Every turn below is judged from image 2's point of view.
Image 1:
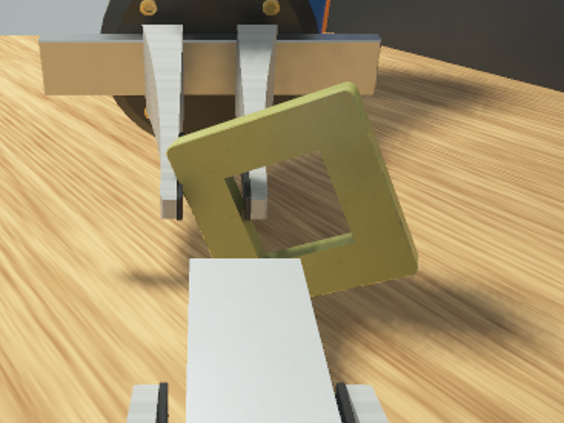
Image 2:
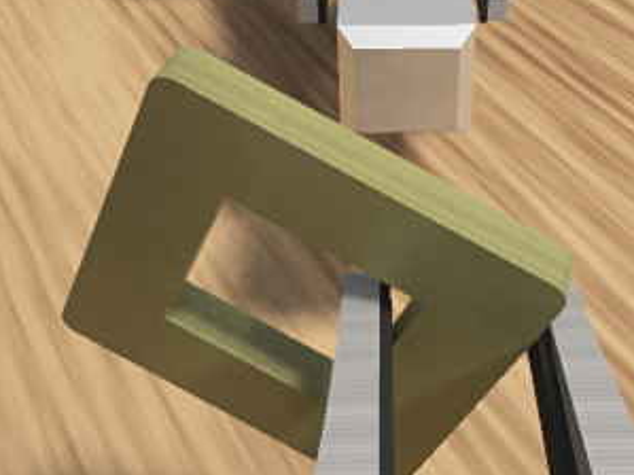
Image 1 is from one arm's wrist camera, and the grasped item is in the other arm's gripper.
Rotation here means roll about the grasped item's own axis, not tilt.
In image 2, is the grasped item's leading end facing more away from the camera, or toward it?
Away
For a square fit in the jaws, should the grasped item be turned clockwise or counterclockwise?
Counterclockwise
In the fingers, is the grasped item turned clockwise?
Yes
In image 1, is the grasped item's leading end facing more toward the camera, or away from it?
Toward
